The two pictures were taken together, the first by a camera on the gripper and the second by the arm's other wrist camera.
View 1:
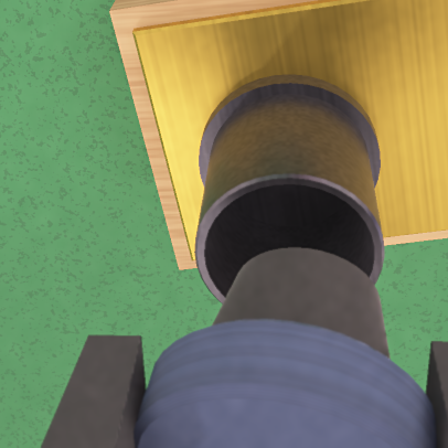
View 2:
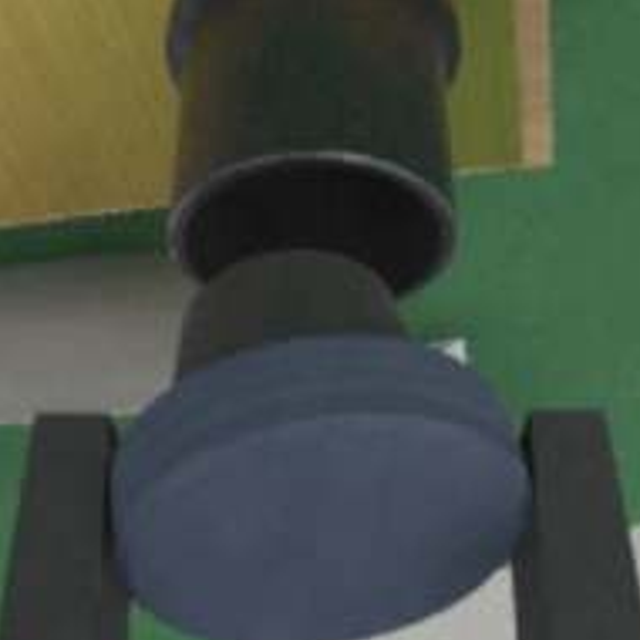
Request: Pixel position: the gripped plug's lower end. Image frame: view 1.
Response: x=306, y=297

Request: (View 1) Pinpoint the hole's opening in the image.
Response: x=289, y=256

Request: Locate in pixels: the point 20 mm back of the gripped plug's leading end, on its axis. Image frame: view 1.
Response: x=284, y=442

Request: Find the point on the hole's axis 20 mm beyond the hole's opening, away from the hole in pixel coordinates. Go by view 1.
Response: x=289, y=362

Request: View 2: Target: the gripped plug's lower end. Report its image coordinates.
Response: x=287, y=327

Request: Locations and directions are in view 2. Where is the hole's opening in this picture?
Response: x=313, y=245

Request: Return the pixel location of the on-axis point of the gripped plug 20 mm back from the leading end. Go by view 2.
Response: x=320, y=507

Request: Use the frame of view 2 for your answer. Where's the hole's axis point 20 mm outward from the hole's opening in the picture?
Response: x=314, y=435

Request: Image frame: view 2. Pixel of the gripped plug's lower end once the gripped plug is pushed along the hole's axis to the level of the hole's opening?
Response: x=288, y=247

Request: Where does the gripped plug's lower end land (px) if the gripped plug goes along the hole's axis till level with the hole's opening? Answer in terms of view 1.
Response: x=305, y=255

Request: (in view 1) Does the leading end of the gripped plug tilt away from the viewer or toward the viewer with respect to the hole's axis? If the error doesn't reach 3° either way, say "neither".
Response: toward

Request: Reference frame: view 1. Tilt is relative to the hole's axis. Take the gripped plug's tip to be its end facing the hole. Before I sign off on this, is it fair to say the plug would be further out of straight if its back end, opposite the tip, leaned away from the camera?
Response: Yes

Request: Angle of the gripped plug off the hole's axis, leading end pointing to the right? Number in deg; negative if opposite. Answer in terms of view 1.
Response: 8

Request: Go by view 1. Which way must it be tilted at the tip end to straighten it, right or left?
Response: left

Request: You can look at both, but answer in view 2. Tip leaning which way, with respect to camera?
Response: Away from the camera.

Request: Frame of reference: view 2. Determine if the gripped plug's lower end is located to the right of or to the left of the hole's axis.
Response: left

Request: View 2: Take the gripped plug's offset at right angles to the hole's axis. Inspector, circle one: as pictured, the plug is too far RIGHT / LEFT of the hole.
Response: Left
